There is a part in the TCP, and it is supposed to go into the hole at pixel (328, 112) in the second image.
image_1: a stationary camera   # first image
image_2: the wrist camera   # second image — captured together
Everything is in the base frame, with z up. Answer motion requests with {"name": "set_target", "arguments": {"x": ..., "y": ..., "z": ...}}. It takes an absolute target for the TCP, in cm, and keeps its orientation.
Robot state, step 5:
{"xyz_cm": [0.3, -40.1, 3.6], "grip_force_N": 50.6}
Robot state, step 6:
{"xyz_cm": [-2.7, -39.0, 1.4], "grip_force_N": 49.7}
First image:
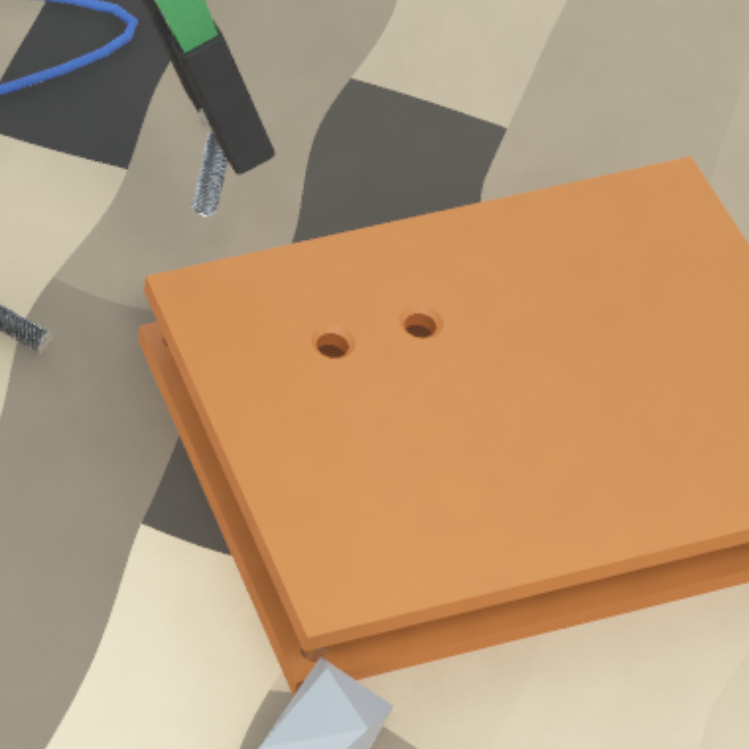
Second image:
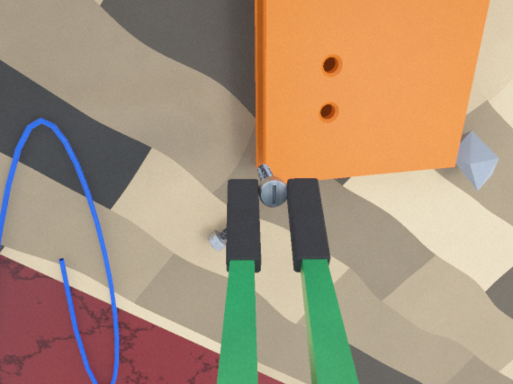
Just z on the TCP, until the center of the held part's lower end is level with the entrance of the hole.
{"name": "set_target", "arguments": {"x": -2.7, "y": -39.0, "z": 0.2}}

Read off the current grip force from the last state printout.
49.7 N

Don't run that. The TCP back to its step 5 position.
{"name": "set_target", "arguments": {"x": 0.3, "y": -40.1, "z": 3.6}}
